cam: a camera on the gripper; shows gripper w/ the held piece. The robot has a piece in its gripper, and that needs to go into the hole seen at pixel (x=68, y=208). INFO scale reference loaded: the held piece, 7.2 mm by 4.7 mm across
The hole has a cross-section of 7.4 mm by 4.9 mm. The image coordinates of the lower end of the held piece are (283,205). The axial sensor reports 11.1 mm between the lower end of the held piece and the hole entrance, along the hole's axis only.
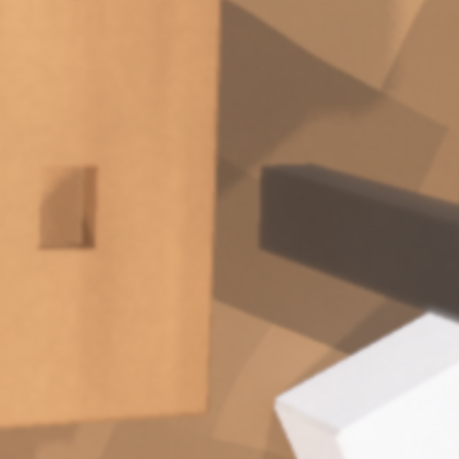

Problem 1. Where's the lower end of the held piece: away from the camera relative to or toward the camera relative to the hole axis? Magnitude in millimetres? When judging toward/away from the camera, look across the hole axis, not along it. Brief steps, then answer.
Leading end at (283,205), hole at (68,208)
Gap along the axis ≈ 11.1 mm
Pushed straight in, it lands at (241,195)
Its miss has a component of 161.8 px away from the camera
Scale that way ≈ 10.92 px/mm
Offset = 161.8 / 10.92 = 14.8 mm
Answer: away, 14.8 mm

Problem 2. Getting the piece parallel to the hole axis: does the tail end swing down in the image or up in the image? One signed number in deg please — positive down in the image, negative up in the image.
-2

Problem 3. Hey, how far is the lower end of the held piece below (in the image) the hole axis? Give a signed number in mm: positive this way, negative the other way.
-5.2

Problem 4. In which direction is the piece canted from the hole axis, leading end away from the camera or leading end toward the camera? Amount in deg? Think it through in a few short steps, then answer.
If it were straight, the piece would be seen about 21° from end-on
It's seen about 26° from end-on
Its tail end leans 26 - 21 = 5° away from the camera, so its leading end points toward the camera
Answer: toward, 5 degrees

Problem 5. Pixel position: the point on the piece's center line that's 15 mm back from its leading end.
(362,230)

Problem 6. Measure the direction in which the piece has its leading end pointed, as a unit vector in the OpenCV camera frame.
[-0.56, -0.07, 0.82]

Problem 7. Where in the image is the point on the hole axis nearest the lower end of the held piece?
(102,219)

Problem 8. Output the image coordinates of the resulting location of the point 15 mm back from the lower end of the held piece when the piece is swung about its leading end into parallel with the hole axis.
(348,220)
